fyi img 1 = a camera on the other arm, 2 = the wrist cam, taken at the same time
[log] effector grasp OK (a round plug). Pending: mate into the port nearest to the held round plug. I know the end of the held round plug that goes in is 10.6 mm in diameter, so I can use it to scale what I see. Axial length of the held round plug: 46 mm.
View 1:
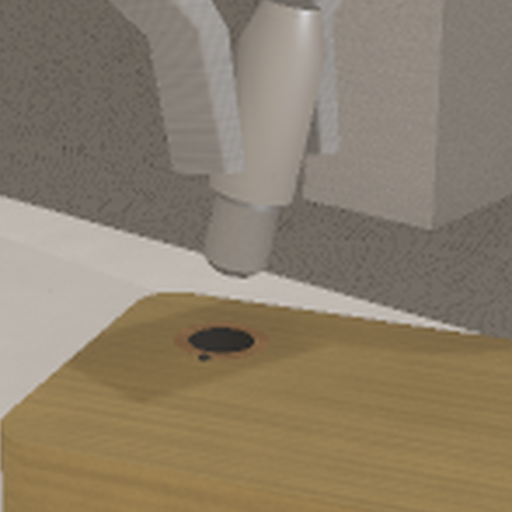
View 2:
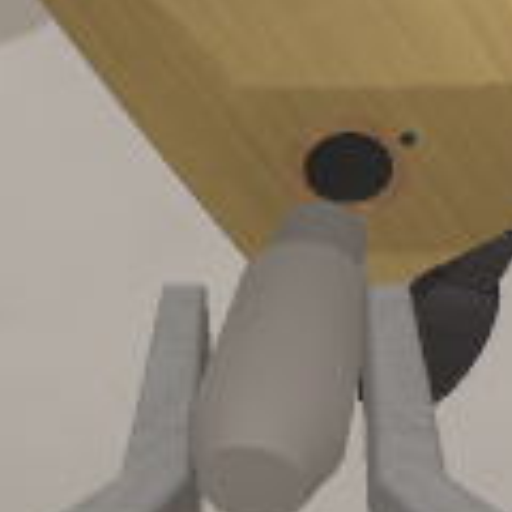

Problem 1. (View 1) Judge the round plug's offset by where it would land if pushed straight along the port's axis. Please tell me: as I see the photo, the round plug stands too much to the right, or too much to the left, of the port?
Too much to the right
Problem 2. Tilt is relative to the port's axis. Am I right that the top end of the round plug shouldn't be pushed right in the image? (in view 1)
Yes
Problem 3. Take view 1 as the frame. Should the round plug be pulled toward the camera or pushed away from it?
pulled
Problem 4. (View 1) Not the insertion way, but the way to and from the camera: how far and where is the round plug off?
3.3 mm too far from the camera
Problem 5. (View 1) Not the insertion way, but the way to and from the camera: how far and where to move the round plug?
3.3 mm closer to the camera
